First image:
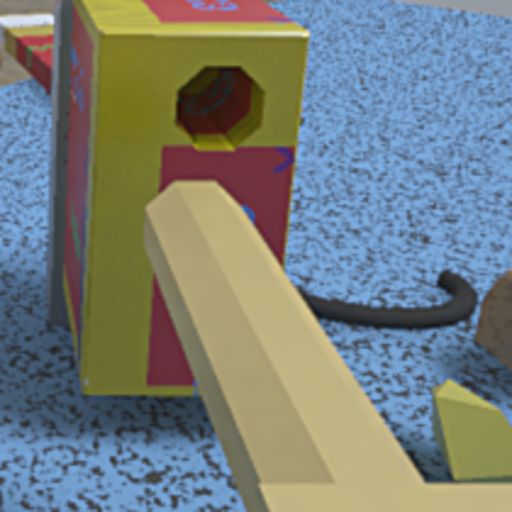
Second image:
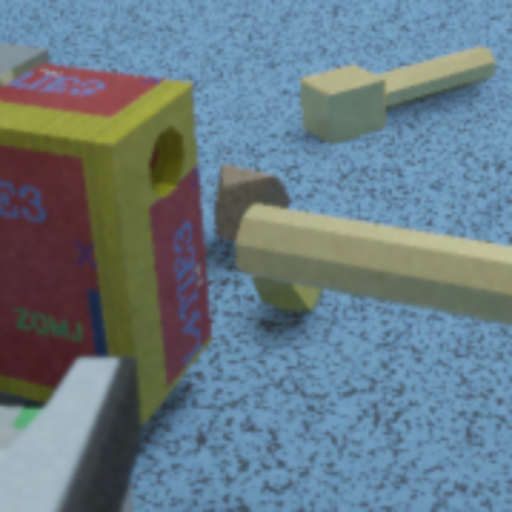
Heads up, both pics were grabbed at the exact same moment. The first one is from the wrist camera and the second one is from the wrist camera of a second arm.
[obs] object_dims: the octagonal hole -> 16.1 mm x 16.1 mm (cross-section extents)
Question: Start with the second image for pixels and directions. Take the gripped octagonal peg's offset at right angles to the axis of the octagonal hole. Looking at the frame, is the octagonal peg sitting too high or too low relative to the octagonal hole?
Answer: Too low
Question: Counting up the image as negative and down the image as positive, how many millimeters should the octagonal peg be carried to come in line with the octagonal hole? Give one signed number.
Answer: -14.4 mm
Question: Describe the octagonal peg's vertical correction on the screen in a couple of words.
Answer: Move it up
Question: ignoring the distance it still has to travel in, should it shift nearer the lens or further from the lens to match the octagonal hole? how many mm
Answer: further from the lens, 3.6 mm
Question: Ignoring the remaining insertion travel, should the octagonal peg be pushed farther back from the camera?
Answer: Yes.
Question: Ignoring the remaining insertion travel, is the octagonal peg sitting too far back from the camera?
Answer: No.
